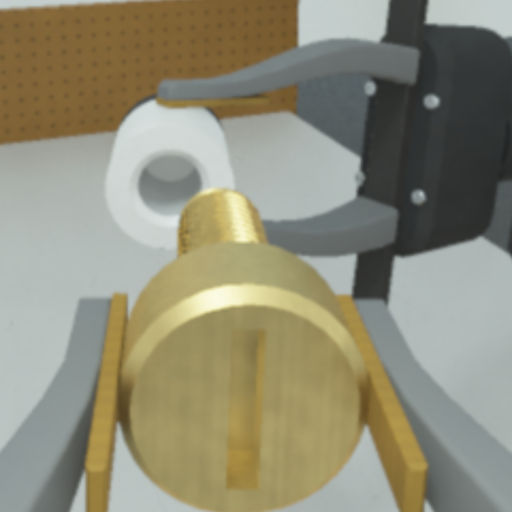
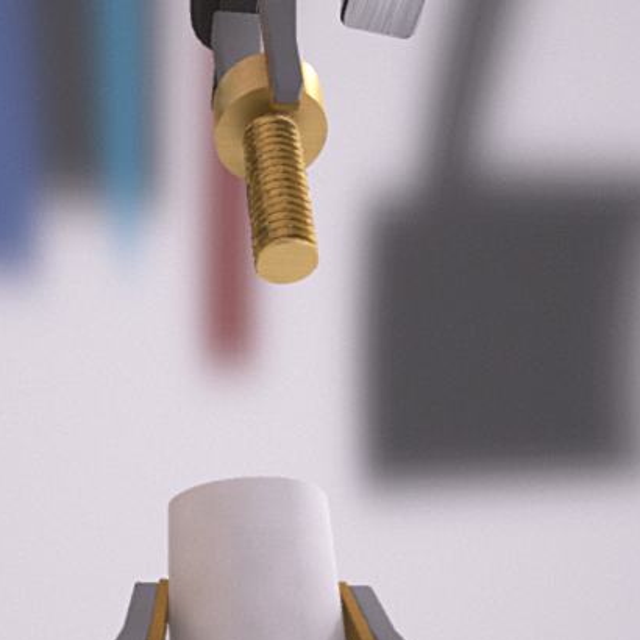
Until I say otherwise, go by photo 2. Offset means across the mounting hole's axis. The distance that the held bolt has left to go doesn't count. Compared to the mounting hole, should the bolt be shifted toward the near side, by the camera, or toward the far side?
Toward the far side, 6.3 mm.

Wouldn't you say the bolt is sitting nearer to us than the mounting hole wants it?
Yes

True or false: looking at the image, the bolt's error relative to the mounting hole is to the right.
True

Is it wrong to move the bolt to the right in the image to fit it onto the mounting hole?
Yes

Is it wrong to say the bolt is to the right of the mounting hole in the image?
No
